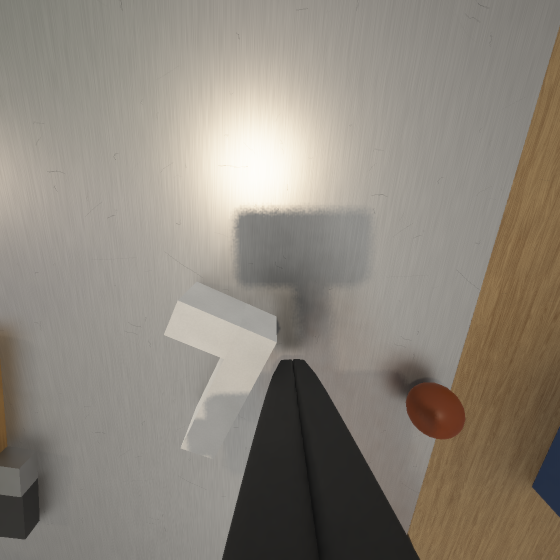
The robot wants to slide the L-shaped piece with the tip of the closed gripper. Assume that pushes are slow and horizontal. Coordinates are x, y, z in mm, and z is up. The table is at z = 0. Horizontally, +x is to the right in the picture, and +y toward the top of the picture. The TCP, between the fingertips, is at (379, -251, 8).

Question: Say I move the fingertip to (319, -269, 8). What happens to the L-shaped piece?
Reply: It slides, and turns clockwise by about 35° (seen from above).

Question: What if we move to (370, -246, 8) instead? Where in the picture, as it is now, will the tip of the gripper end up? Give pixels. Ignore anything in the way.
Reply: (277, 354)

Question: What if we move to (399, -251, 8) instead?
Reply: (325, 361)

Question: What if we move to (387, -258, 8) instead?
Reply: (304, 371)
